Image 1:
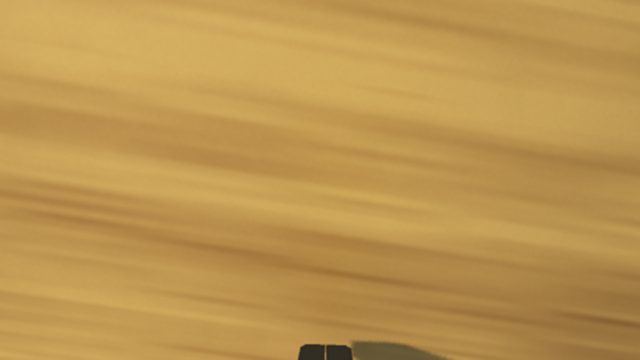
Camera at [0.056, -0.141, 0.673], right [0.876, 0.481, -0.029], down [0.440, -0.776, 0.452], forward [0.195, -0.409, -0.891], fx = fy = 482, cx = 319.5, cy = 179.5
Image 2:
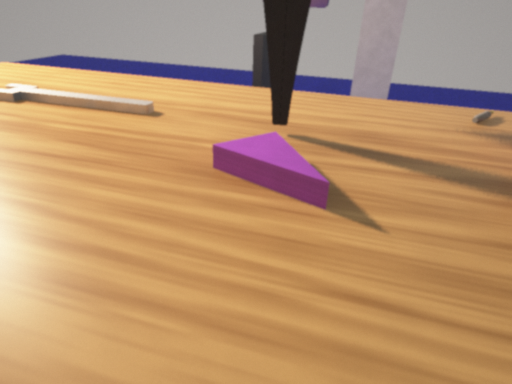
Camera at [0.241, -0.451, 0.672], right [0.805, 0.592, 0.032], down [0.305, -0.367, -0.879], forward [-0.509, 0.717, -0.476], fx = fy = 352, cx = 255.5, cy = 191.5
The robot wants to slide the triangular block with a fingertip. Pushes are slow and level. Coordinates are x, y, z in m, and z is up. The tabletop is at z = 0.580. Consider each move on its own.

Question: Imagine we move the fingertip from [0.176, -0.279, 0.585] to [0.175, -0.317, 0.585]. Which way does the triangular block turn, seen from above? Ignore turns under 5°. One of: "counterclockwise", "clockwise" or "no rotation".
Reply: clockwise

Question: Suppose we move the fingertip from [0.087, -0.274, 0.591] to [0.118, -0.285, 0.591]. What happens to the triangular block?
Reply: It slides along with almost no turn.

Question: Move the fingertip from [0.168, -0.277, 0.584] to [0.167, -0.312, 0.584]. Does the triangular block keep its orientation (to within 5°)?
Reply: No.

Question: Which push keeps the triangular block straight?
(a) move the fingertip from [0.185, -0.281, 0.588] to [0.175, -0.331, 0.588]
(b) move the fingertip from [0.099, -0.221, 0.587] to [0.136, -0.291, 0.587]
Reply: (b)

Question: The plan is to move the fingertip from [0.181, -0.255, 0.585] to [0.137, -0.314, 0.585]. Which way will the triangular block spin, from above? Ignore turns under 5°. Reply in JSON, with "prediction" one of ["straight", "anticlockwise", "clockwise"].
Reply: {"prediction": "clockwise"}
